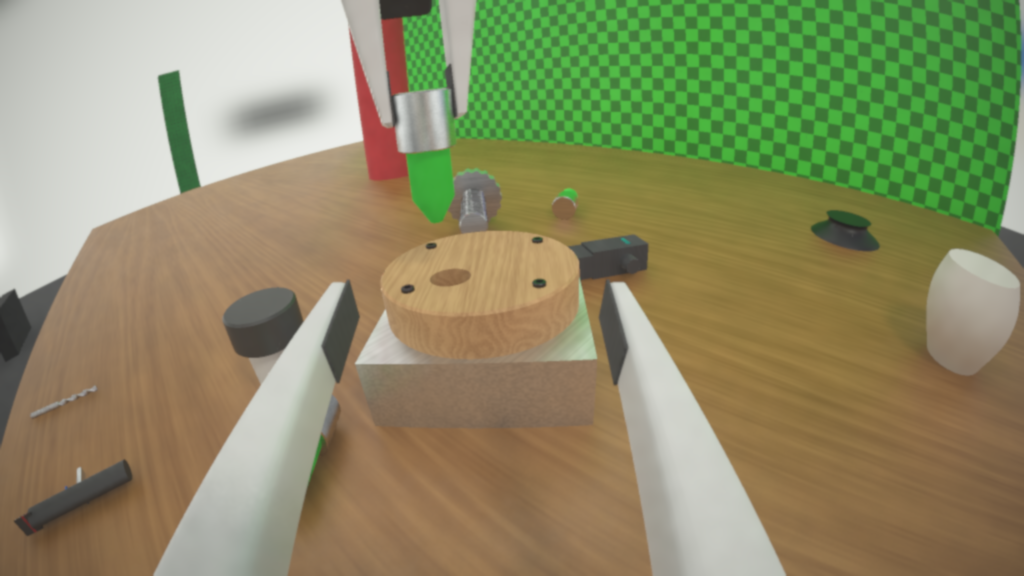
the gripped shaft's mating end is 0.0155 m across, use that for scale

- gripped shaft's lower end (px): x=436, y=221
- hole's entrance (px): x=450, y=277
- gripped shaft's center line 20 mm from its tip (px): x=429, y=168
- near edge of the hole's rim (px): x=451, y=286
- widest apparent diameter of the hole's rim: 41 px
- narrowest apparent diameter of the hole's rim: 17 px
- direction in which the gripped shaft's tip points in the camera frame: [0.07, 0.88, 0.46]
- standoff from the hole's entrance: 21.6 mm
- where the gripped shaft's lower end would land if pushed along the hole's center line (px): x=444, y=274
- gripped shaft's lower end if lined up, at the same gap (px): x=443, y=223
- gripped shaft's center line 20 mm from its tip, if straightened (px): x=429, y=168

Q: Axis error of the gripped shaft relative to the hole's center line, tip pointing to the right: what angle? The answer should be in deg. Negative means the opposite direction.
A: -0.2

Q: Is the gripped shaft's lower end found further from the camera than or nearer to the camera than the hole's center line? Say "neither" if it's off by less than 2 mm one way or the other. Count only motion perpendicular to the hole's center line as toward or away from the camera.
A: further

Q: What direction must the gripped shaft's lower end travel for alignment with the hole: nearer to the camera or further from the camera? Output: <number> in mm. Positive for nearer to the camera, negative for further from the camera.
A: 3.6
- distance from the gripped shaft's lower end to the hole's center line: 4.2 mm
